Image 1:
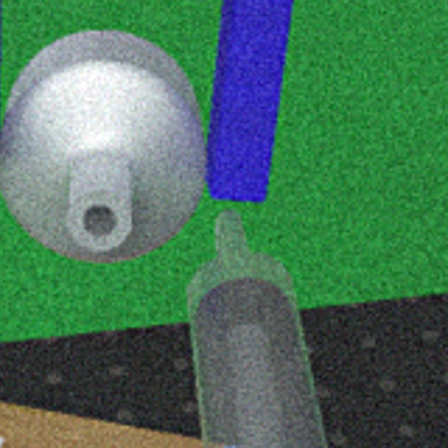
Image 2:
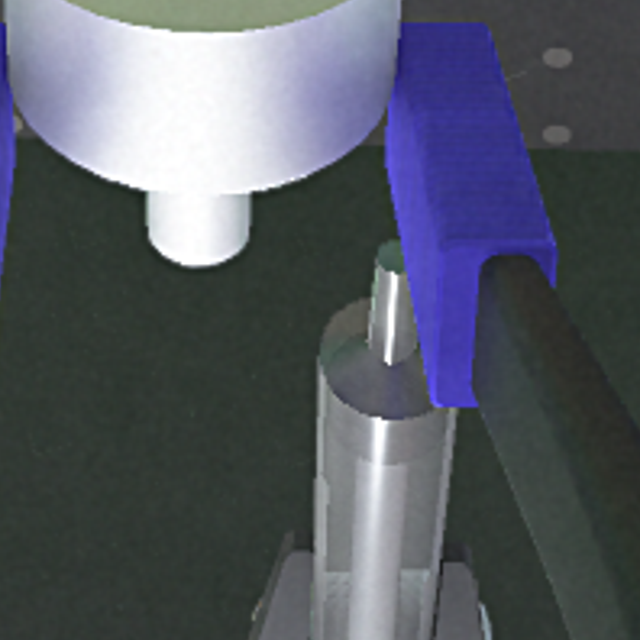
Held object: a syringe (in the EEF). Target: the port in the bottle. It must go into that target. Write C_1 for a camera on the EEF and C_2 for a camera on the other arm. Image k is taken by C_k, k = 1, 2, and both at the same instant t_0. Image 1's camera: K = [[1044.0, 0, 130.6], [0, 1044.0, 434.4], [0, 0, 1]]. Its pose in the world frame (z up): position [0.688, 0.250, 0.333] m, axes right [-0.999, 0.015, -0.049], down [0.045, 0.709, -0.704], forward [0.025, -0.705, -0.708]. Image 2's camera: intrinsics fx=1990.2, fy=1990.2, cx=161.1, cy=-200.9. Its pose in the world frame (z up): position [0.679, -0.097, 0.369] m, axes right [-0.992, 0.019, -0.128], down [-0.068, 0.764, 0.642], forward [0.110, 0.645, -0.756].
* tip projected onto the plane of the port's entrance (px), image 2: (398, 245)
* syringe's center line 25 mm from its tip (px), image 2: (389, 377)
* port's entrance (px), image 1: (99, 221)
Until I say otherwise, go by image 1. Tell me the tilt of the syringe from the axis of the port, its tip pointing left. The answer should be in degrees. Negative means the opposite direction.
1
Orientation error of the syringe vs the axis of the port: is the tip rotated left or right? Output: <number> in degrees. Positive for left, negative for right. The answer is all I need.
1
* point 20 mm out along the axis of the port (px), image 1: (97, 273)
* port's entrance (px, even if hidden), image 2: (198, 228)
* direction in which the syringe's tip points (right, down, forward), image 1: [-0.03, -0.73, 0.68]
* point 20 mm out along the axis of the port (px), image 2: (197, 350)
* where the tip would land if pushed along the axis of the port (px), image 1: (226, 216)
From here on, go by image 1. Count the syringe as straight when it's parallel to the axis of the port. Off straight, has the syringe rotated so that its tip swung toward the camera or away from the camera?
Toward the camera
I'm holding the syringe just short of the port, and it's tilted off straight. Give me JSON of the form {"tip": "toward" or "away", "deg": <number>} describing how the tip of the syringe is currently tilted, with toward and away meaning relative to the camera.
{"tip": "toward", "deg": 10}
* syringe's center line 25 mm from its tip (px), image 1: (242, 311)
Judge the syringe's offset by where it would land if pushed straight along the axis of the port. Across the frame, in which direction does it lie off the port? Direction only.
right
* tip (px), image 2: (397, 257)
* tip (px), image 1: (227, 220)
